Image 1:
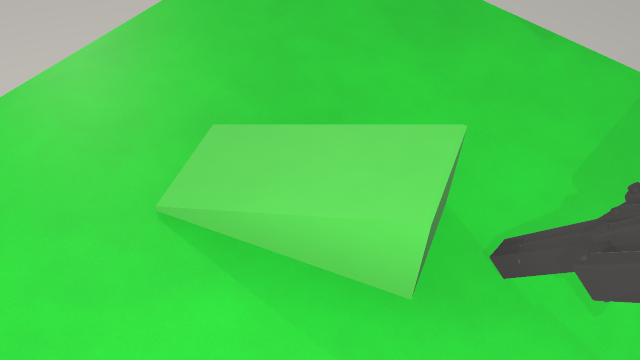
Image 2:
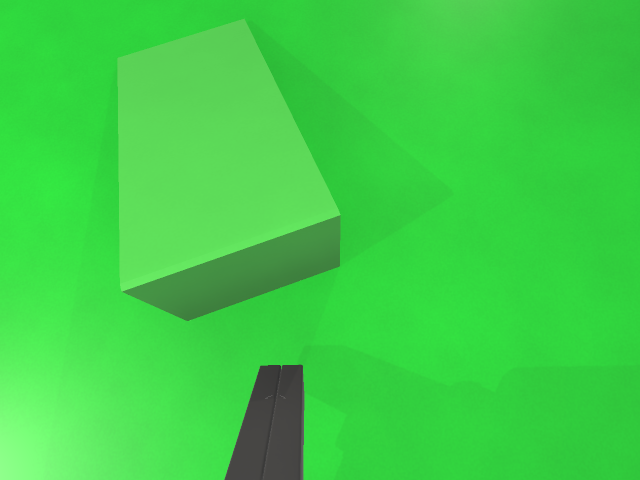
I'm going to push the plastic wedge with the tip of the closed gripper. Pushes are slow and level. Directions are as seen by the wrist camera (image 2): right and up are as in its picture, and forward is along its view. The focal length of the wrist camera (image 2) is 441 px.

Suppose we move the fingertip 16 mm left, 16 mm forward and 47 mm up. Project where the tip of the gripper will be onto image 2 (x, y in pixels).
[237, 225]

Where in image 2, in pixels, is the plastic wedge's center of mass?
[221, 172]

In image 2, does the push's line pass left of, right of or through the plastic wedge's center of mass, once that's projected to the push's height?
Through it

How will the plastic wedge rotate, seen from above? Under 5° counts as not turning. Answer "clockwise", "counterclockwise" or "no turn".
no turn
